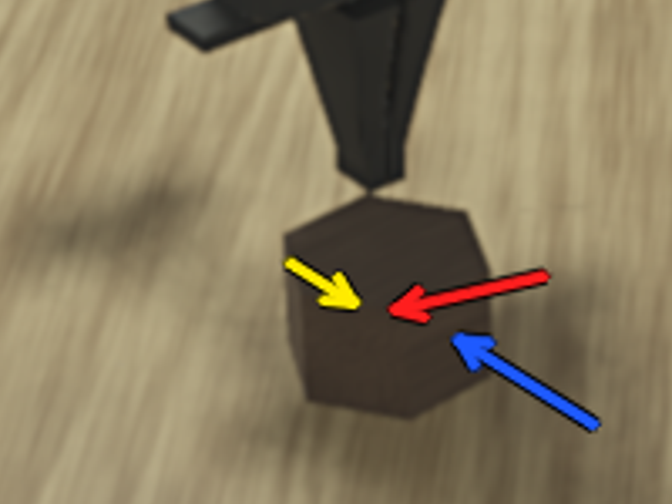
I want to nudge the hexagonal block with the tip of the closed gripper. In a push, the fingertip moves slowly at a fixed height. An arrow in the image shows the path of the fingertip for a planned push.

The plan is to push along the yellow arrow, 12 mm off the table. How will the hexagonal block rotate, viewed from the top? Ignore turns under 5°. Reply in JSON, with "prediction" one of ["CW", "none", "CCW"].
{"prediction": "none"}

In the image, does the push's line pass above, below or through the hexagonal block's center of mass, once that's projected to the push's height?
Through it

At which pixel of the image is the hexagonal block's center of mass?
[387, 305]

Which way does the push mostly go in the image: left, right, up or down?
right

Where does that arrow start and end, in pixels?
From [290, 262] to [353, 303]
